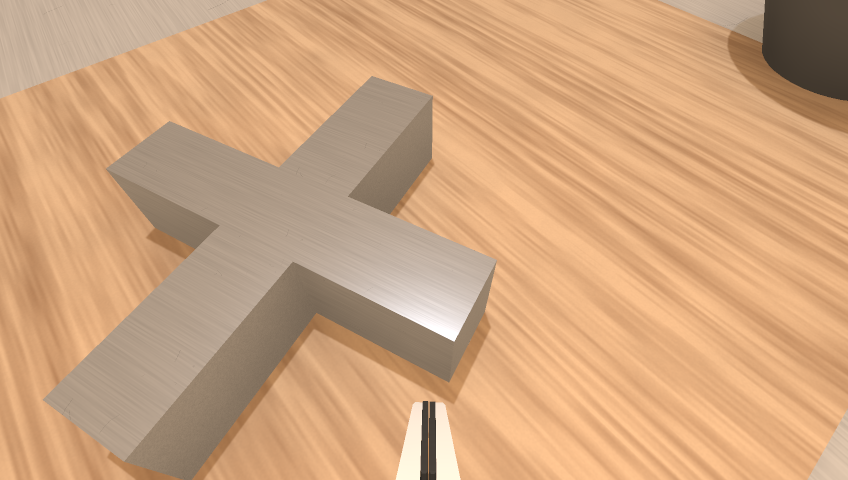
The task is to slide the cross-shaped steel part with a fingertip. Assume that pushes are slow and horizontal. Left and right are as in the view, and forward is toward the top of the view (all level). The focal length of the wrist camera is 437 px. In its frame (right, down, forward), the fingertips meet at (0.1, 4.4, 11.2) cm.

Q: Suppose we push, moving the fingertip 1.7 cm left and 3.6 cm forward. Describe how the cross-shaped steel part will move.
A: It slides, and turns counterclockwise by about 10° (seen from above).

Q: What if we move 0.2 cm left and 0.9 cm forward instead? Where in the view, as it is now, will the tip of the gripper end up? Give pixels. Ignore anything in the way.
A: (419, 374)
